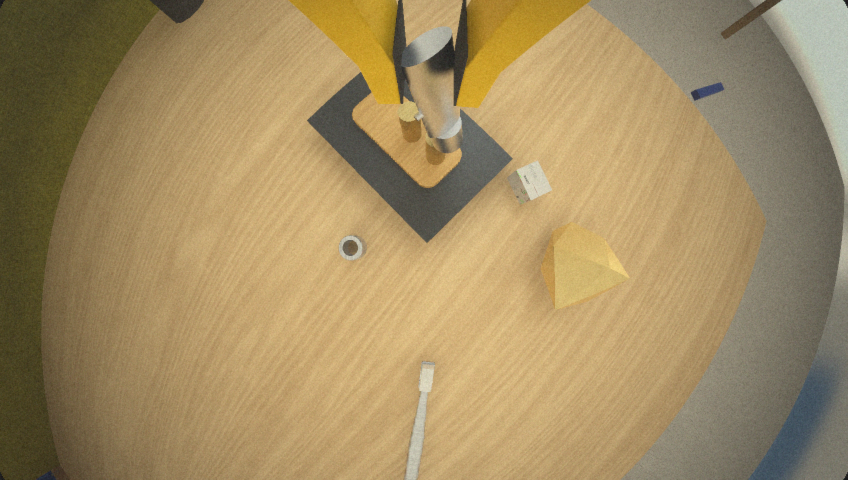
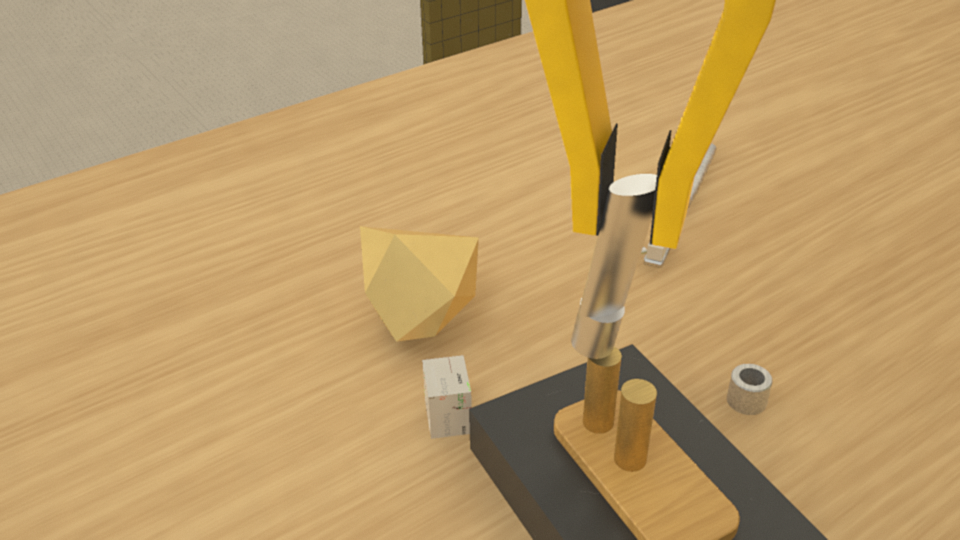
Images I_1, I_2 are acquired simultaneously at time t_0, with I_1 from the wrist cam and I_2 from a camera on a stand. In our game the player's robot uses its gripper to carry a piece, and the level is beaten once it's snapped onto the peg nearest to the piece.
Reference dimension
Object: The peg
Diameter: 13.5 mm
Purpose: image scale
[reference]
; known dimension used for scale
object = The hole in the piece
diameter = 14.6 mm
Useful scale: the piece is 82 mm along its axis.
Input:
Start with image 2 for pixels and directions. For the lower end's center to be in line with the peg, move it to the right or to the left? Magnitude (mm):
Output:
Right, 5.4 mm
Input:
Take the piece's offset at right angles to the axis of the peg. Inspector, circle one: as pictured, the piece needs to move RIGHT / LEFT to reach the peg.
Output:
Right
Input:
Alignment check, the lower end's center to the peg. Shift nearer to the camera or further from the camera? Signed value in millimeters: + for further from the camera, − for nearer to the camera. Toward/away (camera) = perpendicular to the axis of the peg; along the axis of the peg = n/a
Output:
-3.0
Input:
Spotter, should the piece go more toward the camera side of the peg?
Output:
Yes
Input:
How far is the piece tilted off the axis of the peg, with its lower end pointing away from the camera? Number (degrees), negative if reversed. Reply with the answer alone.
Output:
4
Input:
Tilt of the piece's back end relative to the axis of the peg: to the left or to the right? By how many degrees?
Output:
Right, 8°
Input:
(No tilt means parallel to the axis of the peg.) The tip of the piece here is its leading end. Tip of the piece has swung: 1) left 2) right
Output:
1
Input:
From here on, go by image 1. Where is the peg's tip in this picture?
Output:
(437, 137)
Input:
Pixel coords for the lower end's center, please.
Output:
(447, 139)
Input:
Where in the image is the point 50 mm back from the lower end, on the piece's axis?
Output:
(437, 93)
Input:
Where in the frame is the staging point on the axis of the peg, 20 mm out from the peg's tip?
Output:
(438, 124)
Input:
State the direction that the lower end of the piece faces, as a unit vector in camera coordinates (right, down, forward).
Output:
[0.15, 0.07, 0.99]
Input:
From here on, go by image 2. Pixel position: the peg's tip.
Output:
(604, 355)
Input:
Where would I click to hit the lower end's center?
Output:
(592, 342)
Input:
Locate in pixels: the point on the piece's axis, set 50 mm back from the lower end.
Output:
(617, 252)
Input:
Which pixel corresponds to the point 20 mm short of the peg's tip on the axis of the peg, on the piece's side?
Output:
(608, 317)
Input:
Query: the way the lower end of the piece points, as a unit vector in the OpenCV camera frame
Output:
[-0.11, 0.73, 0.67]
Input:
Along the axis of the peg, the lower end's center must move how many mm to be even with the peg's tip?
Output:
3.2 mm
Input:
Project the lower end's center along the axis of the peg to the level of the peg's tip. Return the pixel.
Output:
(591, 348)
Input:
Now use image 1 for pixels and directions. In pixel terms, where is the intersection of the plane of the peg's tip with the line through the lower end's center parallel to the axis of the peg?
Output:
(447, 140)
